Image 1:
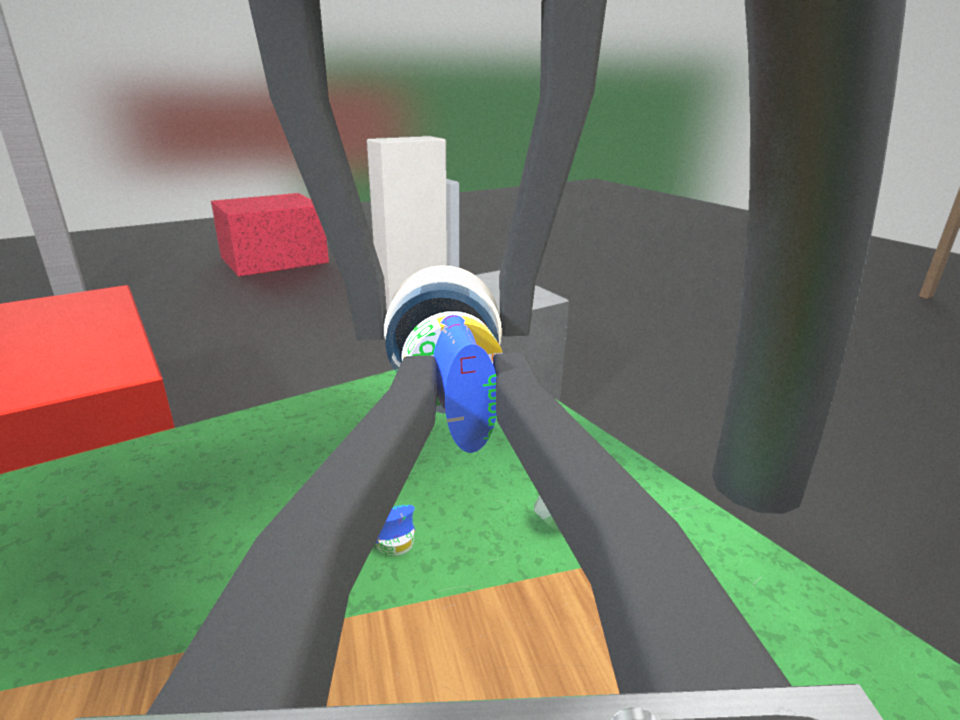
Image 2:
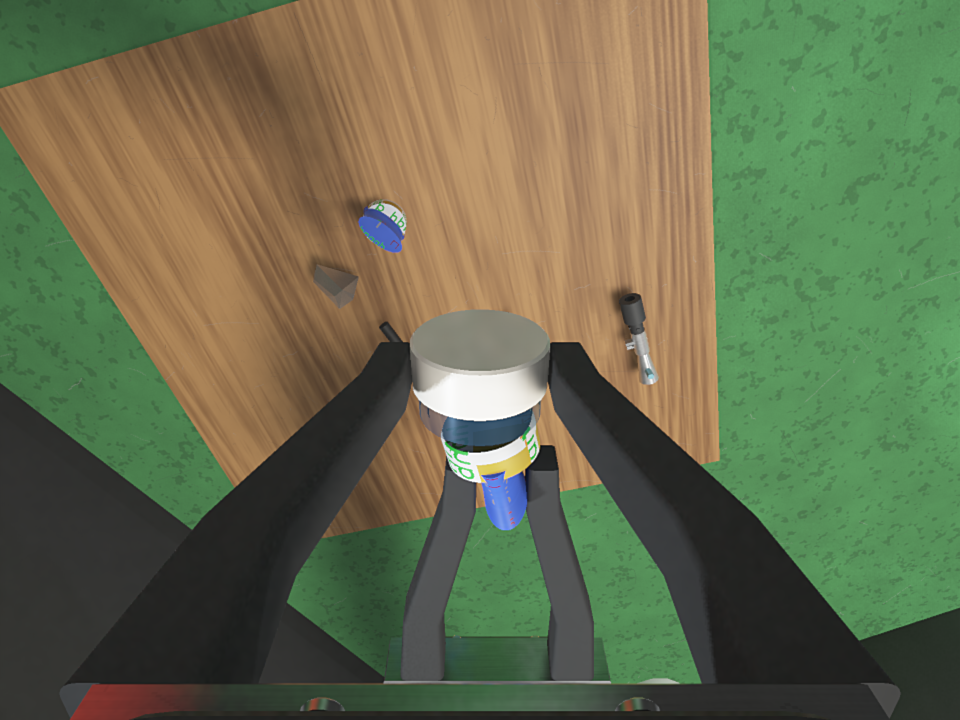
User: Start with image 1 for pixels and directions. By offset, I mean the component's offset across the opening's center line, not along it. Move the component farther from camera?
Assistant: No

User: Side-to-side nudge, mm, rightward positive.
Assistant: -2.1 mm

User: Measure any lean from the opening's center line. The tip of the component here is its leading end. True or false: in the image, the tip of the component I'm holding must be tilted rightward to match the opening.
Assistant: True

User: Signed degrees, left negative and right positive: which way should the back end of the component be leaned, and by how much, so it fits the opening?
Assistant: -12.9°

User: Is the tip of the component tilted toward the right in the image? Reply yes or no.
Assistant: no
